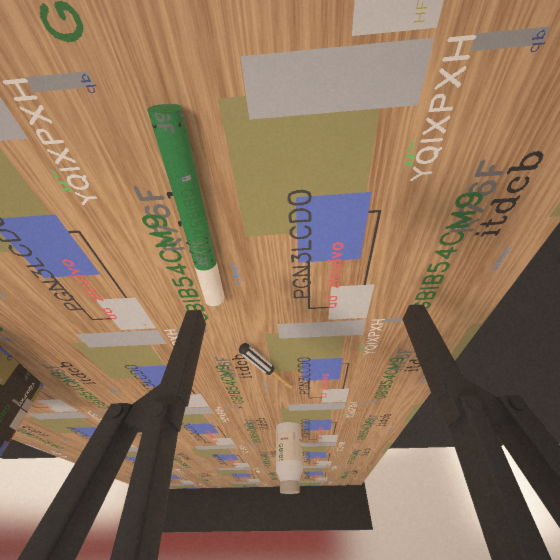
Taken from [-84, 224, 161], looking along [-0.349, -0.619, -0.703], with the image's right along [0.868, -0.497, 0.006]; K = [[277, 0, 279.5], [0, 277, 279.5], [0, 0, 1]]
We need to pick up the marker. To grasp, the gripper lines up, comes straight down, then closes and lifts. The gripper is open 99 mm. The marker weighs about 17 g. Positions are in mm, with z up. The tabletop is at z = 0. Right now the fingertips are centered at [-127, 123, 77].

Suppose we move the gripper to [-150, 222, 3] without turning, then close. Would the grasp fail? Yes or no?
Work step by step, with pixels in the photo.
Open fingertips: [63, 103] and [264, 95]
Their height above the table: 3 mm
Way in: clear.
The fingers overlap it by 13 mm from their tips.
Width at the pads: 15 mm
Once gripped, the pads press on it head-on.
Weight: about 17 g
Center of mass: [196, 229], 70 mm horizontally from the middle of where it's gripped
The pads can hold that.
Answer: No

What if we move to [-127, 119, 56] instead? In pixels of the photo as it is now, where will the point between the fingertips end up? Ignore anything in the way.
[304, 287]

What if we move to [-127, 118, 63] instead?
[305, 298]

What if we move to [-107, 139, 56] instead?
[324, 247]

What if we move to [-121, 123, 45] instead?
[310, 265]
